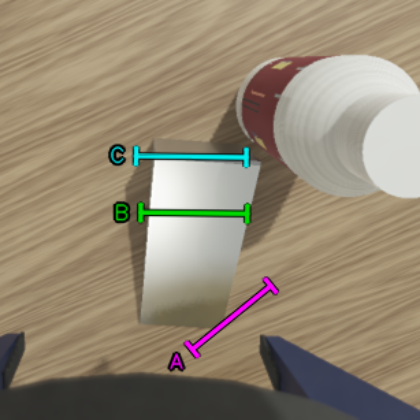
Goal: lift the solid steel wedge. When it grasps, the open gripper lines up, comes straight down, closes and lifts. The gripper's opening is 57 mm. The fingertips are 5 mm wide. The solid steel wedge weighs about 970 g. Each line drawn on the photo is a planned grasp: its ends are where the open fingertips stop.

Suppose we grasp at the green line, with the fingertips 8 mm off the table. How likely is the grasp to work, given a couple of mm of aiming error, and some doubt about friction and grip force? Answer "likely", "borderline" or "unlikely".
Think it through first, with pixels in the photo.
Open fingertips: (140, 212) and (247, 213)
Way in: clear.
The fingers overlap it by 25 mm from their tips.
Width at the pads: 47 mm
Once gripped, the pads press on it head-on.
Weight: about 970 g
Center of mass: (194, 217), 1 mm horizontally from the middle of where it's gripped
The pads can hold that.
Answer: likely
